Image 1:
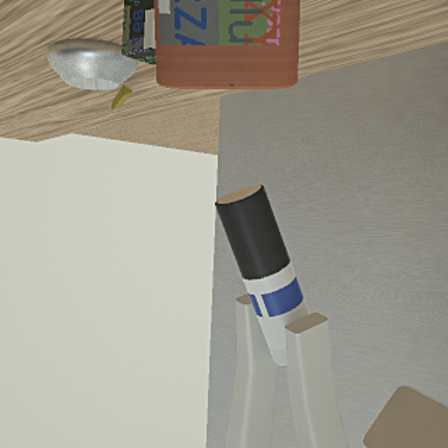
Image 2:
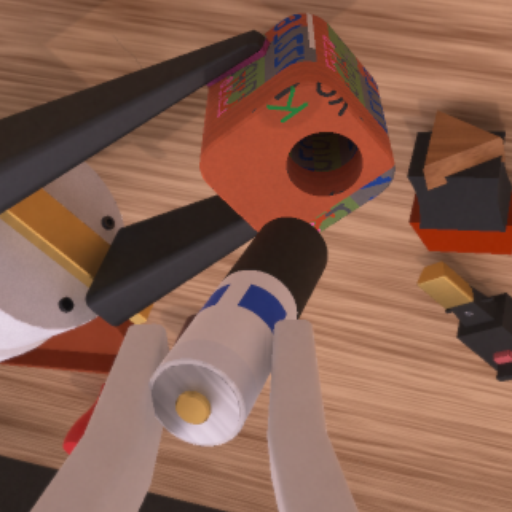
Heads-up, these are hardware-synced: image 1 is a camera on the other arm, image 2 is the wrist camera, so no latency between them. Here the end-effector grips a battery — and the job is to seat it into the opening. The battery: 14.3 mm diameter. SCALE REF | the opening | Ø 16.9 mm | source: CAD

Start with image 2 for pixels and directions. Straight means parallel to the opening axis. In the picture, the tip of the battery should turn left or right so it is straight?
left
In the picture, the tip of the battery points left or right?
right
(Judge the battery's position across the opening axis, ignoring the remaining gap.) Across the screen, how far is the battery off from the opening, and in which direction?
8 mm to the left
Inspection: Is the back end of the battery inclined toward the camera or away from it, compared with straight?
The back end is inclined 14° toward the camera.
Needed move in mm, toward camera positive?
-2 mm
